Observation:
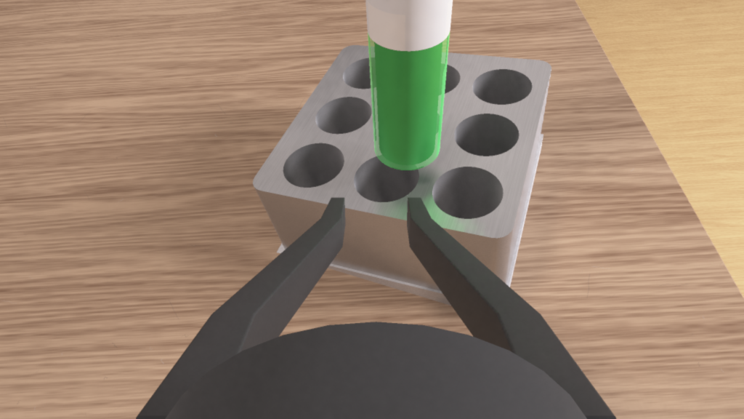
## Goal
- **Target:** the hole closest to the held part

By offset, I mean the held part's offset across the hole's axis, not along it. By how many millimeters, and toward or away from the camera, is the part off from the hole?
4 mm away from the camera.
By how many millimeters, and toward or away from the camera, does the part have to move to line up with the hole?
4 mm toward the camera.
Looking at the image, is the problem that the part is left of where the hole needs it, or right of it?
It's right of it.
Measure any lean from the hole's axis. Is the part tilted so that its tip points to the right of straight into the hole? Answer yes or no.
no
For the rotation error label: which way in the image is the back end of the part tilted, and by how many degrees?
Right, 6°
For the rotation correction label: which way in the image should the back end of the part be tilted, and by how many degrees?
Left, 6°
